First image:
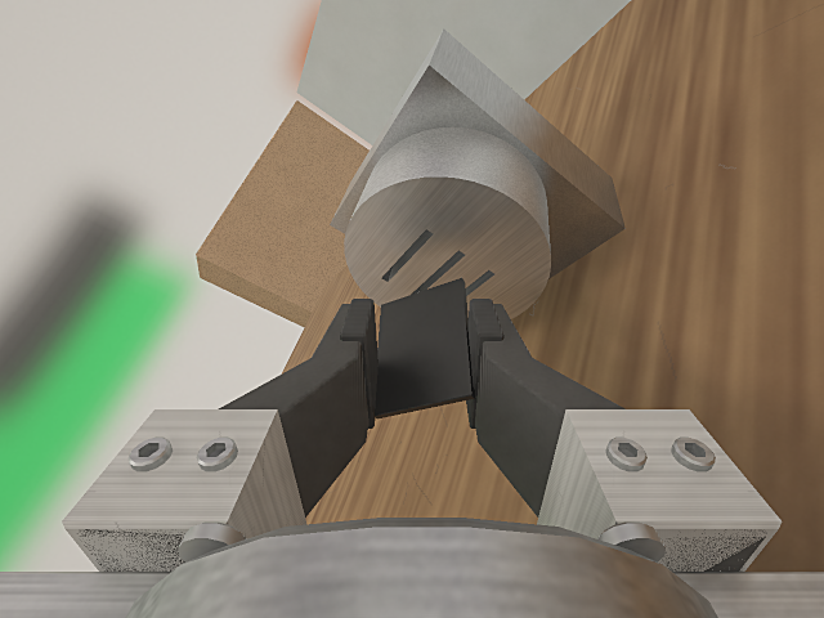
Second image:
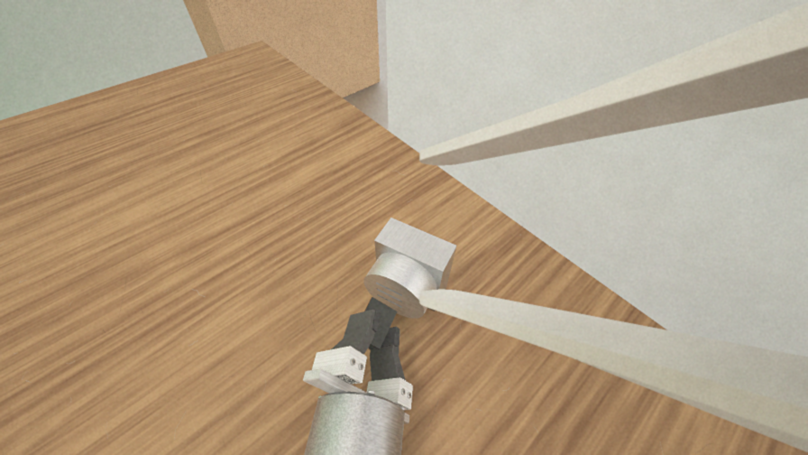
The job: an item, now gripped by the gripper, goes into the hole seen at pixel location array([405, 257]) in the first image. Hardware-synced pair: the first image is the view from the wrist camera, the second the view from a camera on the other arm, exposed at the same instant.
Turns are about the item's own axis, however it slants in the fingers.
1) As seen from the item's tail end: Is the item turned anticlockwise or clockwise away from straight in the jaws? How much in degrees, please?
anticlockwise, 28°
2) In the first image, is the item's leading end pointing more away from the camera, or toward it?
away
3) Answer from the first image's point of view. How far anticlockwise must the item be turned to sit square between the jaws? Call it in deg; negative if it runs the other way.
-28
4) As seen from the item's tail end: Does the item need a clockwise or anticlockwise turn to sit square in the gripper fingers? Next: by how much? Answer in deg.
clockwise, 28°
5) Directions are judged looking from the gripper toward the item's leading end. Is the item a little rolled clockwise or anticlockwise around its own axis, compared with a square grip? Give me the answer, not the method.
anticlockwise
